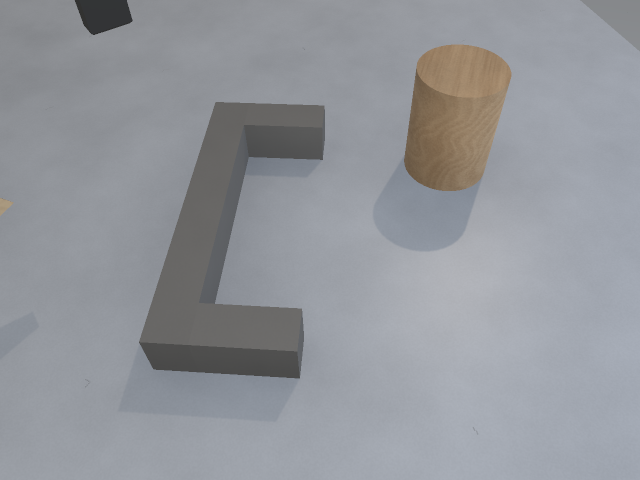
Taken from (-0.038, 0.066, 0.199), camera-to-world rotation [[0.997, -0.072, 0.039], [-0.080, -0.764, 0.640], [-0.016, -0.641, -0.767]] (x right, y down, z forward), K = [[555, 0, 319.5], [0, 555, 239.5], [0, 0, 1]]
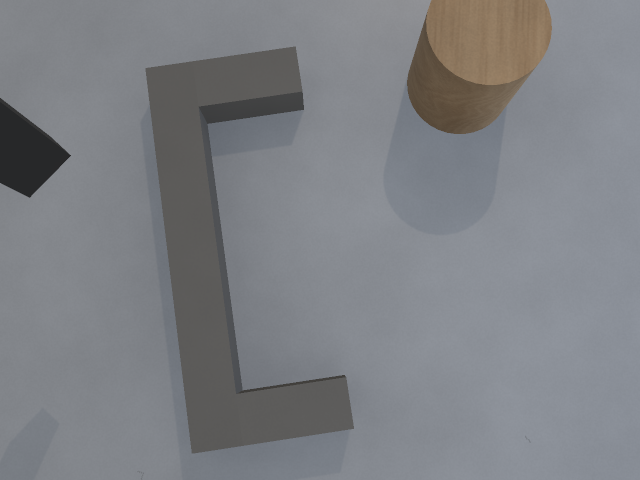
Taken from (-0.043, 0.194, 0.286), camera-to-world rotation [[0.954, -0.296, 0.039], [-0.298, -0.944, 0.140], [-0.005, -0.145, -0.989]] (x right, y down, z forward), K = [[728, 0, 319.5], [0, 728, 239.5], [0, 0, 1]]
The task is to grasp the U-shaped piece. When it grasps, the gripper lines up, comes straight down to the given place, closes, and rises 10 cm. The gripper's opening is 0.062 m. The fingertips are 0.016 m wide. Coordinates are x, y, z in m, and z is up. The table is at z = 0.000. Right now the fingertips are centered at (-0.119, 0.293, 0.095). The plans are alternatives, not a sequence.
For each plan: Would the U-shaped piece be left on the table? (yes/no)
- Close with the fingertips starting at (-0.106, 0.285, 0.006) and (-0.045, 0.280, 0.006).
no
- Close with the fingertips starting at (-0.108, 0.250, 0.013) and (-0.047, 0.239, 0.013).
no
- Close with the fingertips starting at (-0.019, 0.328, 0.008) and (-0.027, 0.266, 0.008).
no
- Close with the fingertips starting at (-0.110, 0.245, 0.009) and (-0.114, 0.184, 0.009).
yes
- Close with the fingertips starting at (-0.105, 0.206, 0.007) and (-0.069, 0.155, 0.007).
yes
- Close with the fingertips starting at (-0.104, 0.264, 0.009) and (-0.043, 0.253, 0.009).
no
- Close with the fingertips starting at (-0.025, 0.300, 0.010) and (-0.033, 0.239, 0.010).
yes
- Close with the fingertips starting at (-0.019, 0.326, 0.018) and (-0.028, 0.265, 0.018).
no
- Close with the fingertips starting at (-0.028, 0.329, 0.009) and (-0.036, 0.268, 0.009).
no
